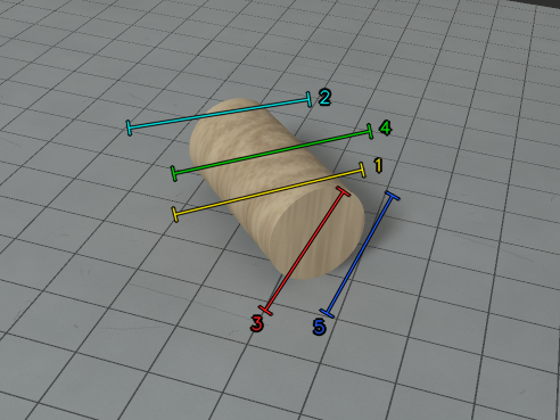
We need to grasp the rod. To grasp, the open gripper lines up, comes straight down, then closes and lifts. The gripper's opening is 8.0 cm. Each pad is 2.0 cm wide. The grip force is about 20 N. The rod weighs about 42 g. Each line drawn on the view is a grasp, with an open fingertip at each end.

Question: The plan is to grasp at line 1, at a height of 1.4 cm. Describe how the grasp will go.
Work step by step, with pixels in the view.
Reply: Open fingertips: (174, 214) and (362, 169)
Way in: clear.
The fingers overlap it by 2.1 cm from their tips.
Width at the pads: 3.7 cm
Once gripped, the pads press on it about 5° from head-on.
Weight: about 42 g
Center of mass: (271, 183), 0.0 cm horizontally from the middle of where it's gripped
The pads can hold that.
Answer: It's held firmly, and lifts cleanly.
